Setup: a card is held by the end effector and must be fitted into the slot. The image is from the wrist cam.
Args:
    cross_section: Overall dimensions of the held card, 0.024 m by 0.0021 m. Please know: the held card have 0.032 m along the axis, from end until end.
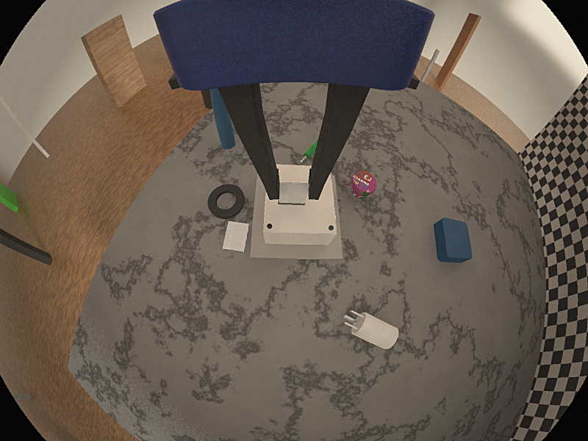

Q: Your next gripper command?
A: It's lined up and straight, so guide it straight in.
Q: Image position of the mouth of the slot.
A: (291, 202)
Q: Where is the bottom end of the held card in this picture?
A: (292, 202)
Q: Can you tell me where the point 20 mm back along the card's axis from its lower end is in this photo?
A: (293, 191)
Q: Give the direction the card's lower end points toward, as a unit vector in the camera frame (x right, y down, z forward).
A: [-0.08, 0.40, 0.92]
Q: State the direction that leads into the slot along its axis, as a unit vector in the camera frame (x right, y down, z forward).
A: [-0.08, 0.40, 0.92]
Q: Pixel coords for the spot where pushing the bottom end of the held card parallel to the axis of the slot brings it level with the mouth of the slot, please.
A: (291, 202)
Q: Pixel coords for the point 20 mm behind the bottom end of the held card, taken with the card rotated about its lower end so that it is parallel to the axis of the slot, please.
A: (293, 191)
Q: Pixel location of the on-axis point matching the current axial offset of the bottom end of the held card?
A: (291, 202)
